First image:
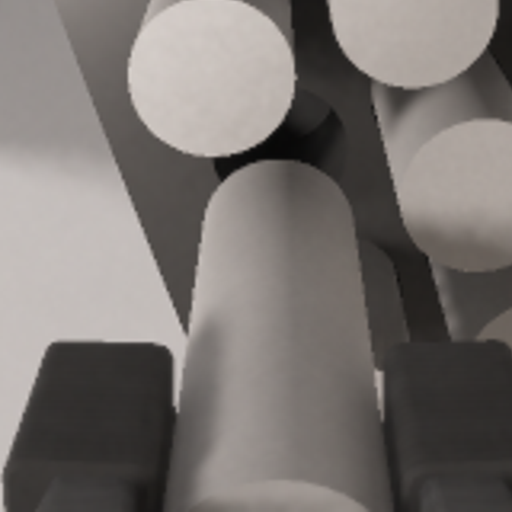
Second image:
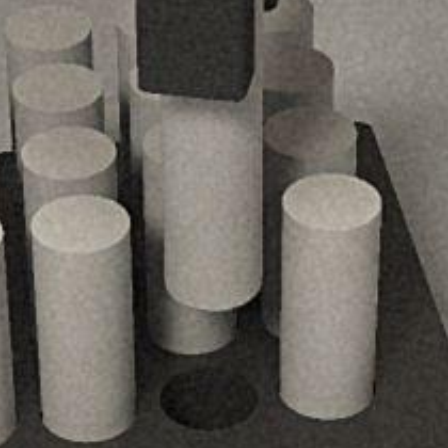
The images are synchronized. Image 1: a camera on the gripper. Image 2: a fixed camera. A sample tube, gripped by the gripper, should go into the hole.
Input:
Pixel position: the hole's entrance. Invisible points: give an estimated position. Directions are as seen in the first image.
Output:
(280, 150)

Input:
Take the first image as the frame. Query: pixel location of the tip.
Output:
(278, 226)

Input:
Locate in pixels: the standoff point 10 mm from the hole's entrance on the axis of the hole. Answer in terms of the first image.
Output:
(280, 175)

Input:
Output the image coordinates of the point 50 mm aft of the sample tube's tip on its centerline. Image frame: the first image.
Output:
(278, 439)

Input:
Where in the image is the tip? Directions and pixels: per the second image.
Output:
(213, 284)

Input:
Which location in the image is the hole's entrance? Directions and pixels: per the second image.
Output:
(208, 398)

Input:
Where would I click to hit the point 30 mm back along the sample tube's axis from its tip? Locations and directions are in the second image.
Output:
(211, 134)

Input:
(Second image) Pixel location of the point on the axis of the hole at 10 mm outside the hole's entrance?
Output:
(207, 352)

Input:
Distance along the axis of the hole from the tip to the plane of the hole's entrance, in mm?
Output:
24.8 mm

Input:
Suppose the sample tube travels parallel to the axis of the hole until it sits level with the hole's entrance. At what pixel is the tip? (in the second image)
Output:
(214, 400)

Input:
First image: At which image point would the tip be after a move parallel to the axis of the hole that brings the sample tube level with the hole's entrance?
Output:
(277, 158)

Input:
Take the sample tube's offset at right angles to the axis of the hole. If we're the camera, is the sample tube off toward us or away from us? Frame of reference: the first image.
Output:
away from us

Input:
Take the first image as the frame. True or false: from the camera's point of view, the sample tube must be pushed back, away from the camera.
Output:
False

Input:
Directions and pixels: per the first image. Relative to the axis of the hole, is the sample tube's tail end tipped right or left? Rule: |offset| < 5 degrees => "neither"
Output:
neither

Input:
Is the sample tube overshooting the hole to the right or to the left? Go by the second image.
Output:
right
